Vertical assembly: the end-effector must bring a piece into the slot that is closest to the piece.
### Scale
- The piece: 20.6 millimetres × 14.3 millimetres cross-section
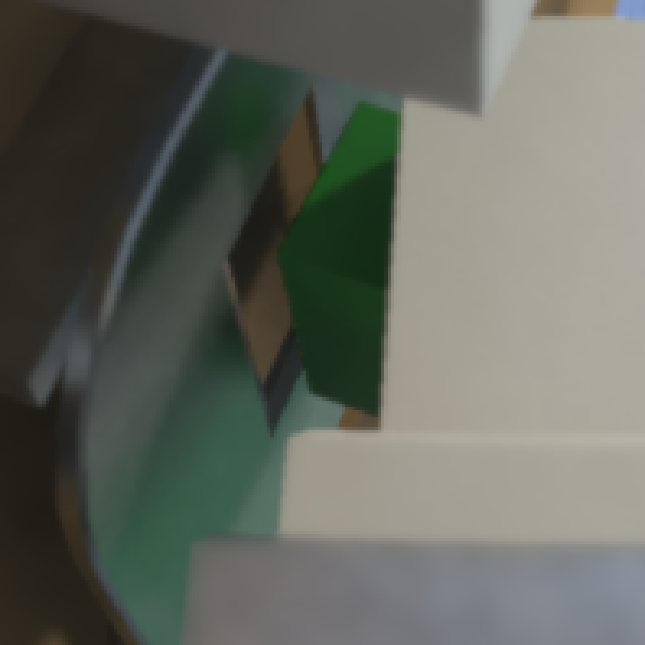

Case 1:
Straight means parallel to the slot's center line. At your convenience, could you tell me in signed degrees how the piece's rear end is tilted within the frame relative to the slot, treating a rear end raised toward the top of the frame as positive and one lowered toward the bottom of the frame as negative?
-2°

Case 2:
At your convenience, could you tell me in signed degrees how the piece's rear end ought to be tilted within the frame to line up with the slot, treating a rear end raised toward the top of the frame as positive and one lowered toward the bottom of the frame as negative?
+2°

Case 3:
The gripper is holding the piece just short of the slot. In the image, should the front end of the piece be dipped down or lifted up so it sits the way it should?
down

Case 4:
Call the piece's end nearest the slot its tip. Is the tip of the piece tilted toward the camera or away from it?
away

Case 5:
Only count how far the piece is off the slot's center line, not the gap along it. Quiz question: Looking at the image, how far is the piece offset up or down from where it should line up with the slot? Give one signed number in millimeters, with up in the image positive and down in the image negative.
+0.7 mm

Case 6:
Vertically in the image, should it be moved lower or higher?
Lower
